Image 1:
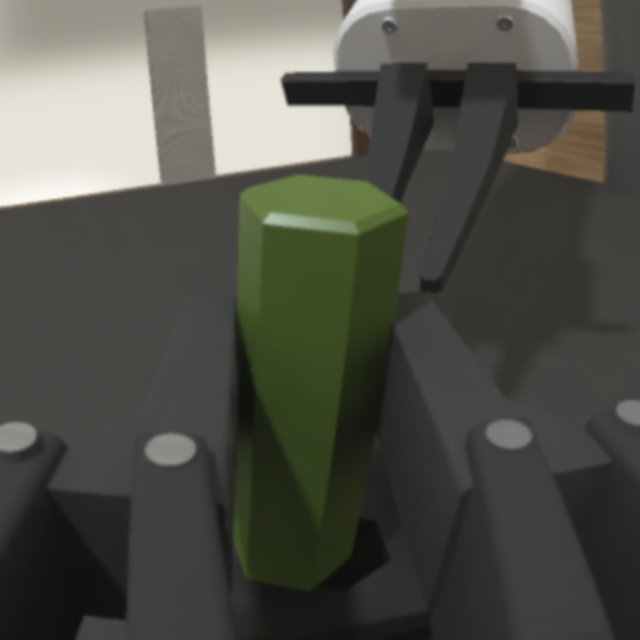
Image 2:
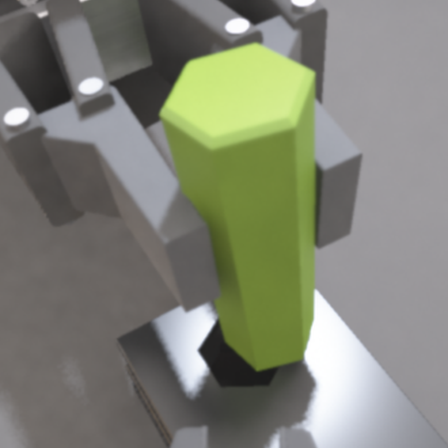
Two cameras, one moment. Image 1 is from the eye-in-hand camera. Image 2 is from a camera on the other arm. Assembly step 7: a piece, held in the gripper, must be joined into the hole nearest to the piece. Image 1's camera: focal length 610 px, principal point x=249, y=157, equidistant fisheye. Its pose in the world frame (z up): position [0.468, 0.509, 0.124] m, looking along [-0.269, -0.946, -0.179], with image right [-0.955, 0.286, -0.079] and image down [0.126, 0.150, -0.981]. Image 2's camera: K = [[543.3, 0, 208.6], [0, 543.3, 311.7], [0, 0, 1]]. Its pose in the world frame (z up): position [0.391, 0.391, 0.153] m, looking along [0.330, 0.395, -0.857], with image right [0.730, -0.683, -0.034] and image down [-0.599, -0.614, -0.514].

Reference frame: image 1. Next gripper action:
Swing the piece's top 7° left and 4° away from the camera, pivoting on its bottom. Roll it 10° clockwise, as seen from its top. Move the piece 7.9 mm right and 0.9 mm away from the camera. Then push it straight in.
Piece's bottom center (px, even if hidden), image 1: x=289, y=549
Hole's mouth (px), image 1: x=332, y=548
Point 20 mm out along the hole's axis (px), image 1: x=331, y=473
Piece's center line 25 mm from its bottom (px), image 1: x=300, y=457
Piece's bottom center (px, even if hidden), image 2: x=270, y=332
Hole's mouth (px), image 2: x=243, y=349
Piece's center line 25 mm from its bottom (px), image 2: x=262, y=274
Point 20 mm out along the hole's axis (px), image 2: x=244, y=307
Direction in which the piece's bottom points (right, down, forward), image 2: [0.16, 0.52, 0.84]
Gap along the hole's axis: 1.4 mm
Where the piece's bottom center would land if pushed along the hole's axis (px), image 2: x=270, y=334
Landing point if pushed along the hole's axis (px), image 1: x=290, y=554
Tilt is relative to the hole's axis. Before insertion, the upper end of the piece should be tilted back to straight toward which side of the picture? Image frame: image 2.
Right
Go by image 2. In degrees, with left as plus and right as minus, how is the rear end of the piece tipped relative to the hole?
+8°
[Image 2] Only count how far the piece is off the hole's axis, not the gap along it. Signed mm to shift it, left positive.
6.4 mm
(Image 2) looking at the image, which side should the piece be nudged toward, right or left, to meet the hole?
left
